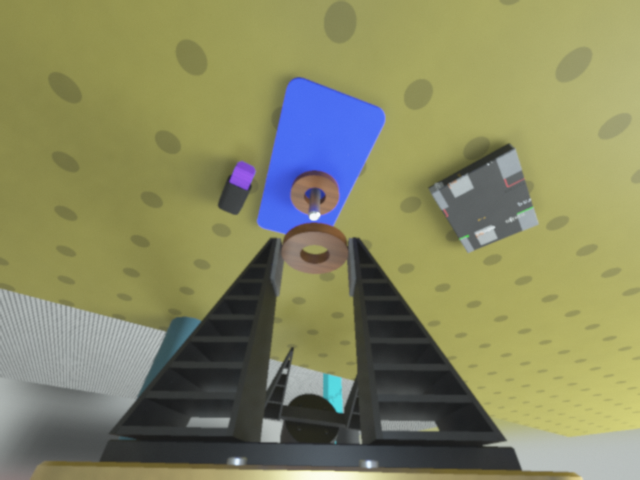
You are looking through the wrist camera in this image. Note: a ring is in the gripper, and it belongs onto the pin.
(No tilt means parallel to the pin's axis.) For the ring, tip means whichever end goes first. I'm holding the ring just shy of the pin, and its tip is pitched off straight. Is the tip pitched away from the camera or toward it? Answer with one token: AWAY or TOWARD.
TOWARD

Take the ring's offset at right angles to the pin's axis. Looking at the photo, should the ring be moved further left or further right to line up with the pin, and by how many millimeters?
Further left, 1.5 mm

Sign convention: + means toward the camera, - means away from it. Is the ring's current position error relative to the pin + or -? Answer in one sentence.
The error is +.

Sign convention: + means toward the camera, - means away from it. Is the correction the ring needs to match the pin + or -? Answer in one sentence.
The correction is -.
